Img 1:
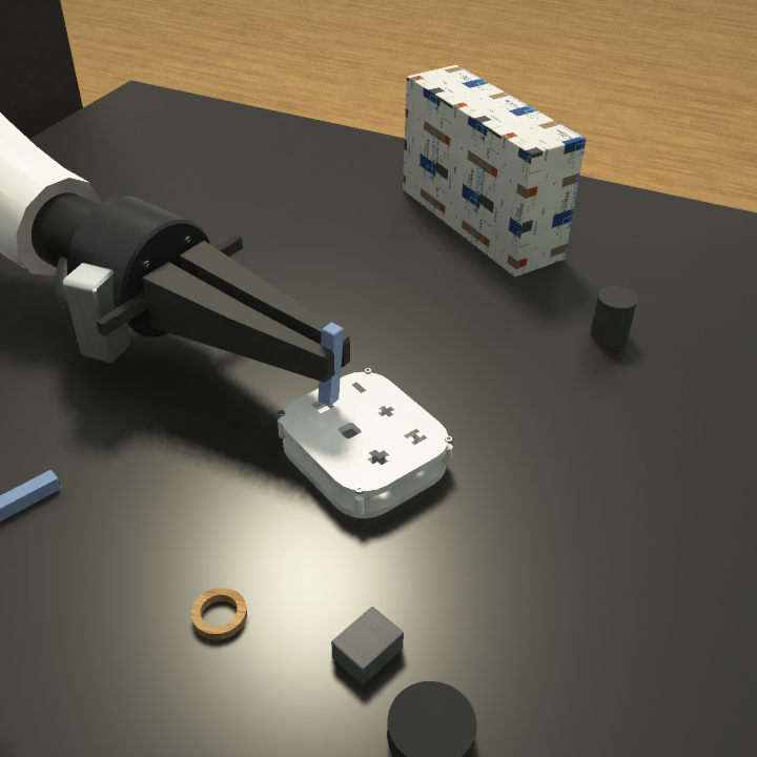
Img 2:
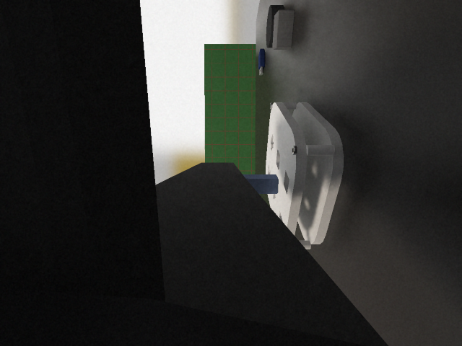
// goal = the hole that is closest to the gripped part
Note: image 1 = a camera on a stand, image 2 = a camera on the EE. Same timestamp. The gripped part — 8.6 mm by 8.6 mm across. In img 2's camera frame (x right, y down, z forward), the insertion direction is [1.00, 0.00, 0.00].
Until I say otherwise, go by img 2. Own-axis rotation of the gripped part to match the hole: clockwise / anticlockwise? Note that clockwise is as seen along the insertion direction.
clockwise
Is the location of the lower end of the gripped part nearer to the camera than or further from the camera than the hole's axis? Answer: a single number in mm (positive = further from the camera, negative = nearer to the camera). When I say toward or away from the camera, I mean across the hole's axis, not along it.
3.2
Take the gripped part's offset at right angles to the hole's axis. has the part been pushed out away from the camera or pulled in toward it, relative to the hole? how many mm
pushed out away from the camera, 3.2 mm
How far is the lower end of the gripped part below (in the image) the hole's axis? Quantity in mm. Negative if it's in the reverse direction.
0.9
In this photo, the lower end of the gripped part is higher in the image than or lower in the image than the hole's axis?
lower
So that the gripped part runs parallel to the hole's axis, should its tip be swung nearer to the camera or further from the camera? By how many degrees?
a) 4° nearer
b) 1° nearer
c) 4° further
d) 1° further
c
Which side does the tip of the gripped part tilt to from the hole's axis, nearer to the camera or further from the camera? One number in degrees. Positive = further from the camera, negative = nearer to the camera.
-4
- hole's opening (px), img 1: (322, 405)
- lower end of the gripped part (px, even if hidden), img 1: (328, 400)
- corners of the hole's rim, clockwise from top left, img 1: (311, 404), (324, 397), (334, 406), (320, 413)
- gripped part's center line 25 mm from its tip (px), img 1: (330, 368)
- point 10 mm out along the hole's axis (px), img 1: (322, 392)
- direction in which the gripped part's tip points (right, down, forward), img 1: [-0.08, 0.74, 0.67]
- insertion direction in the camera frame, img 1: [-0.01, 0.76, 0.65]
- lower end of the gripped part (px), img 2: (277, 183)
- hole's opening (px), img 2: (286, 182)
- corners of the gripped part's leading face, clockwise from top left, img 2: (277, 175), (278, 179), (278, 192), (276, 188)
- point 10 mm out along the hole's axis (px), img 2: (267, 182)
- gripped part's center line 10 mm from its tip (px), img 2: (259, 183)
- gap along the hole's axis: 4.1 mm
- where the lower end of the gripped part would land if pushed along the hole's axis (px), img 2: (284, 183)
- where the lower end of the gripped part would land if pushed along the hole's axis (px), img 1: (328, 405)
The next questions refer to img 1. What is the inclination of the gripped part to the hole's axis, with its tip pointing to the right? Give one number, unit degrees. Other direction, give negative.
-4
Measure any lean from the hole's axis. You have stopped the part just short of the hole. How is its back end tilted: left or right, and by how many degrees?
Right, 4°
